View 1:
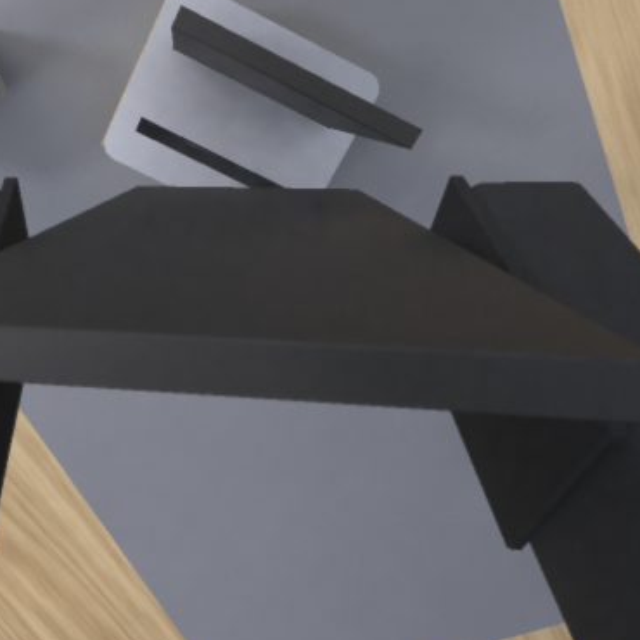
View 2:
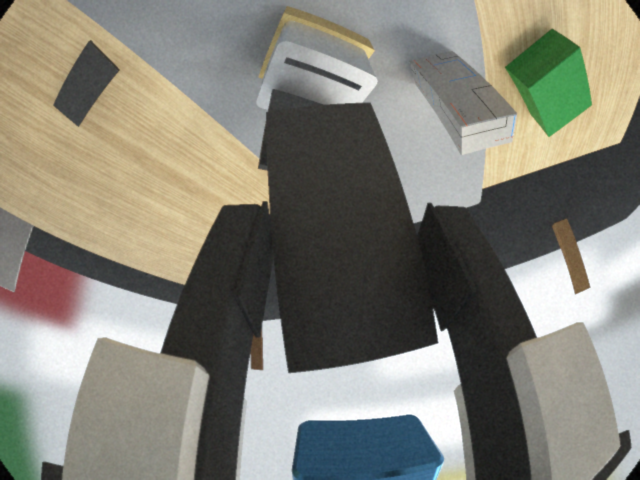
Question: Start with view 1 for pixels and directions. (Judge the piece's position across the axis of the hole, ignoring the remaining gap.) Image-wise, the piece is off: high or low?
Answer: Low
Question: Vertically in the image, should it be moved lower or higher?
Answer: Higher
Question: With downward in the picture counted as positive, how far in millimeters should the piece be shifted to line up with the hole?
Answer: -2.5 mm
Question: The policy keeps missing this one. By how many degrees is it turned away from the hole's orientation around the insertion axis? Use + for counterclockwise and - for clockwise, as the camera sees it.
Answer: 26°
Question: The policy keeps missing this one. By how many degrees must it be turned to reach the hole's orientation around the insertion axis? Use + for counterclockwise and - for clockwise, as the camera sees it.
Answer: -26°
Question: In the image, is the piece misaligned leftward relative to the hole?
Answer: No
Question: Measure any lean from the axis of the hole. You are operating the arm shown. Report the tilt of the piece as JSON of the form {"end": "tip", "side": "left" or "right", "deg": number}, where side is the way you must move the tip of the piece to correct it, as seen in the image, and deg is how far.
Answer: {"end": "tip", "side": "left", "deg": 7}
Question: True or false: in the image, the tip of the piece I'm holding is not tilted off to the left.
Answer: True
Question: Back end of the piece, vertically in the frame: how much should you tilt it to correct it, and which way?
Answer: 4°, down
